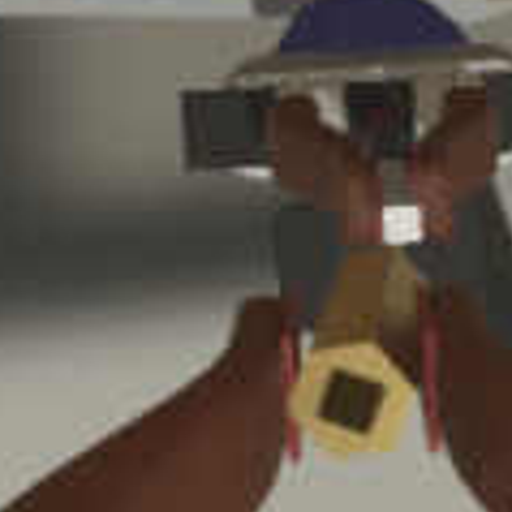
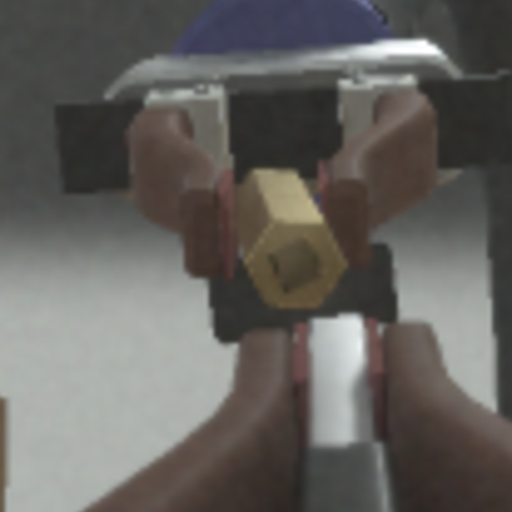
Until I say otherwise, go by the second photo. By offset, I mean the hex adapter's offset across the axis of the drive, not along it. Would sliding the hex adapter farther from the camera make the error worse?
No
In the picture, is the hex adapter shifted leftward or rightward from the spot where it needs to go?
It's shifted leftward.
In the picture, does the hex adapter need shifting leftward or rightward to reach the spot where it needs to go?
It needs shifting rightward.
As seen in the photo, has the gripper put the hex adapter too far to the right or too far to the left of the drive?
It has put it too far to the left.
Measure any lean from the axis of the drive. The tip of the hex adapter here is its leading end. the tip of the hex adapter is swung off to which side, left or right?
right
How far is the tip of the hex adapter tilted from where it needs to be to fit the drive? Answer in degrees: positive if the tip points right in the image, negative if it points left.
+6°
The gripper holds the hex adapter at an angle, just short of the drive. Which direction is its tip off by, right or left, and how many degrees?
Right, 6 degrees
